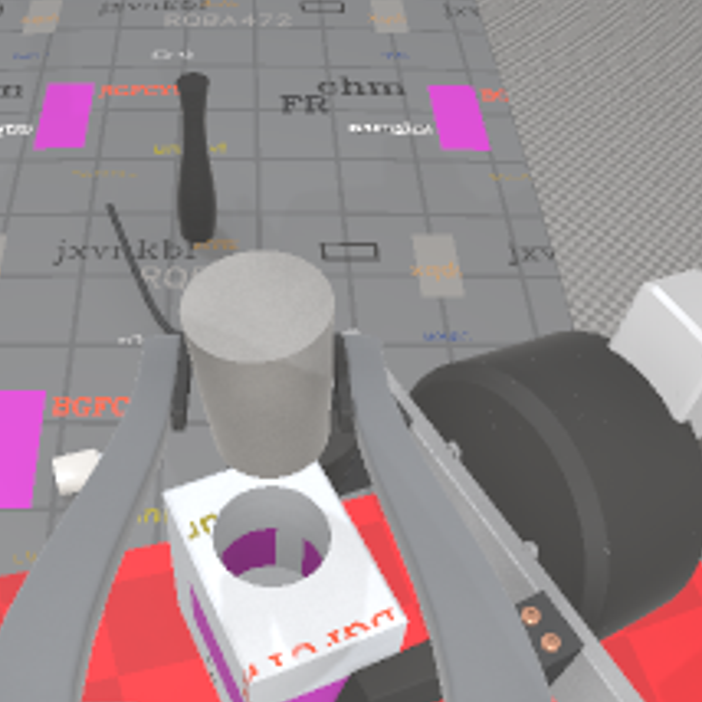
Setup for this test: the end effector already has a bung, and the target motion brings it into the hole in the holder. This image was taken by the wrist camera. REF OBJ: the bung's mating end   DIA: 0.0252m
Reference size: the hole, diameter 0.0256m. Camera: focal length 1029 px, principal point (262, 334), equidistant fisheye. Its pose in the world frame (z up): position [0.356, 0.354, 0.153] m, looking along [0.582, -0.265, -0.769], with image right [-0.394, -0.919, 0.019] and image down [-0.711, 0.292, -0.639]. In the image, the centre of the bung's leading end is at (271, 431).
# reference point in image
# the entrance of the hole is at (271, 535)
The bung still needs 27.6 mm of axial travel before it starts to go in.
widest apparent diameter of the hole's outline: 119 px
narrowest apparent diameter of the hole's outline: 100 px
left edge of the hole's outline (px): (212, 534)
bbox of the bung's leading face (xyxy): [214, 386, 328, 478]
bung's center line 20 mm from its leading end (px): (263, 365)
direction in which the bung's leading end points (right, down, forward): [0.08, 0.67, 0.74]
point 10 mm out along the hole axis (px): (271, 510)
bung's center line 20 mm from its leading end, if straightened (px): (272, 365)
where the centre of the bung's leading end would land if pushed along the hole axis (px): (270, 506)

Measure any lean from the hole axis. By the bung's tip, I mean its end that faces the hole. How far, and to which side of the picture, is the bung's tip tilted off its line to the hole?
4.4° to the right

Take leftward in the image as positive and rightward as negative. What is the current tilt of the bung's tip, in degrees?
-4.4°

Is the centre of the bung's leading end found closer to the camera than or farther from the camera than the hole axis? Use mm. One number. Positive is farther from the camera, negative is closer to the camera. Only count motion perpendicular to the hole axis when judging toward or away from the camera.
7.4

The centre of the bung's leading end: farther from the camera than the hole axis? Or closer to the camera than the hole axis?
farther

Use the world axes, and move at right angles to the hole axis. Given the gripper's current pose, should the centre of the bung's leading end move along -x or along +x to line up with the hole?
-x

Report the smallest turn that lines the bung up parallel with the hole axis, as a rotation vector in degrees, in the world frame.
[4, -2, 0]

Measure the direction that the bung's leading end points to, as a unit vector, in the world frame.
[-0.08, -0.07, -0.99]

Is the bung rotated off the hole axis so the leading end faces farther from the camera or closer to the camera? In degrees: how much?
0.1° farther
